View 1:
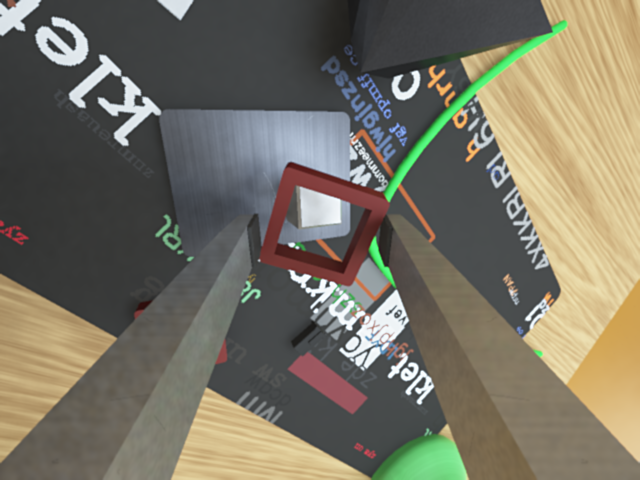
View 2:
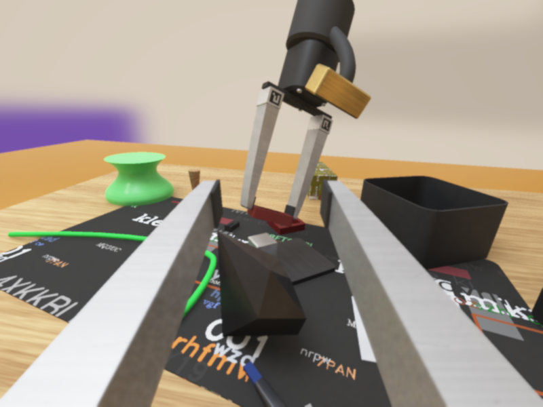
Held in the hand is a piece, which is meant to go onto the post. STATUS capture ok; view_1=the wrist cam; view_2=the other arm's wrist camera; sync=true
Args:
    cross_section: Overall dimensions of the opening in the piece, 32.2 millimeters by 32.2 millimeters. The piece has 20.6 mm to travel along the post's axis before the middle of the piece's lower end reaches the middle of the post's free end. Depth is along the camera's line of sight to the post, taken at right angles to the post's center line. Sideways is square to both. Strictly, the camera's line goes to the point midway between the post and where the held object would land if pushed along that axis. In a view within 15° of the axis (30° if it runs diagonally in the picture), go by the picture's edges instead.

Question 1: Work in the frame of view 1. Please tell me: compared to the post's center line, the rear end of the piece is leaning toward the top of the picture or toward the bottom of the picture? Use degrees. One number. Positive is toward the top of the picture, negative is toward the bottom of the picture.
-19
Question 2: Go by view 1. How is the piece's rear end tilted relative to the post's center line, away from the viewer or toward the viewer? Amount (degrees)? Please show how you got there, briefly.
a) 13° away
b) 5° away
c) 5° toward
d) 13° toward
Leading end at (321, 222)
10 mm back along its center line: (321, 232)
If it were straight, that would be at (329, 227)
The difference has a component of 4.8 px toward the viewer
At about 2.14 px/mm, that's 4.8 / 2.14 = 2.2 mm
Its rear end leans asin(2.2 / 10) = 13° that way, so its leading end points away from the viewer
=> d
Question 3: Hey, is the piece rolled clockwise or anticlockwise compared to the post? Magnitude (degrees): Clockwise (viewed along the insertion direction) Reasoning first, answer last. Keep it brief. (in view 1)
Across its leading end, its midline runs from (274, 208) to (366, 236)
Matched to the post, that would run from (272, 222) to (369, 222)
So it's rolled about 19° clockwise
=> clockwise, 19°
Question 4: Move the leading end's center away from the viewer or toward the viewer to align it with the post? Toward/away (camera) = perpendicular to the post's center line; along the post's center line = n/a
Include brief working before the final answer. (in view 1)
View 1: leading end at (321, 222), post at (321, 204)
View 2: leading end at (267, 219), post at (262, 238)
Let g be the gap along the axis, d the offset away from view 1's camera, and s the offset downward in view 1
s ≈ 7.8 mm
In view 1 it looks 3.2 mm out along the axis: 0.39 g + 0.92 d - 0.06 s = 3.2
In view 2 it looks 21.7 mm out along the axis: 0.87 g + 0.02 d + 0.48 s = 21.7
Solving: g = 20.7 mm, d = -4.8 mm
=> away
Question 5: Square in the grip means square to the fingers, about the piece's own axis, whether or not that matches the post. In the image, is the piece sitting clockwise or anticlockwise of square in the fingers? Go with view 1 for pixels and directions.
clockwise
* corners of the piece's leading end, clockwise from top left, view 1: (287, 159), (385, 193), (348, 274), (262, 249)
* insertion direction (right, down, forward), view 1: [-0.36, -0.26, 0.90]
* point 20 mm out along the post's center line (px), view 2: (263, 222)
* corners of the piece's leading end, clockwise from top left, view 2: (246, 212), (280, 220), (291, 227), (251, 217)
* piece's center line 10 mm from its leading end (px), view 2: (270, 210)
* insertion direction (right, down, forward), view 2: [-0.04, 0.93, 0.36]
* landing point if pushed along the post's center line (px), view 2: (267, 235)
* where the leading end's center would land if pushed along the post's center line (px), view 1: (306, 214)
